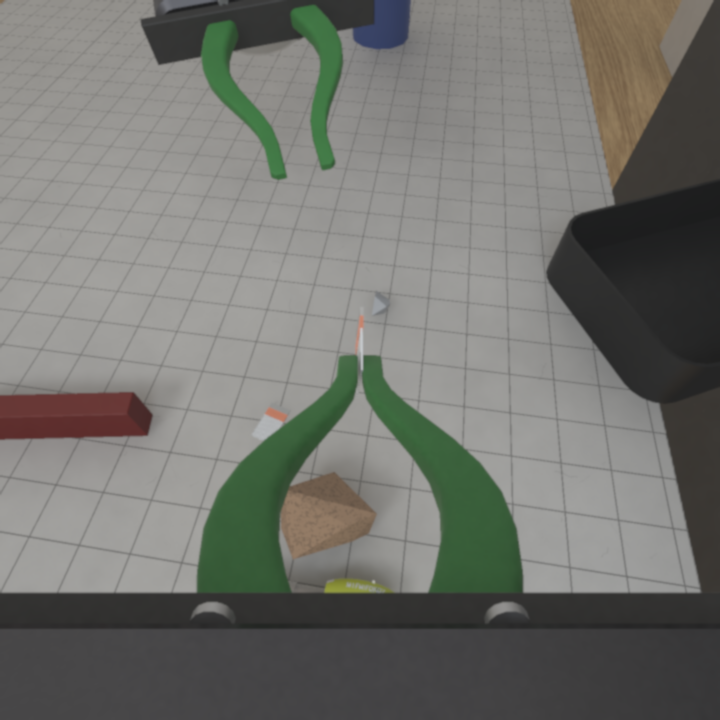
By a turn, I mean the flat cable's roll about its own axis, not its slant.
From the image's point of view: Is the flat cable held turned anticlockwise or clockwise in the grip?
Clockwise

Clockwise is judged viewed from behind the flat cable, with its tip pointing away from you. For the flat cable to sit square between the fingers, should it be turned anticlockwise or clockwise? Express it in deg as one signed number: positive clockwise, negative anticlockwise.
-6
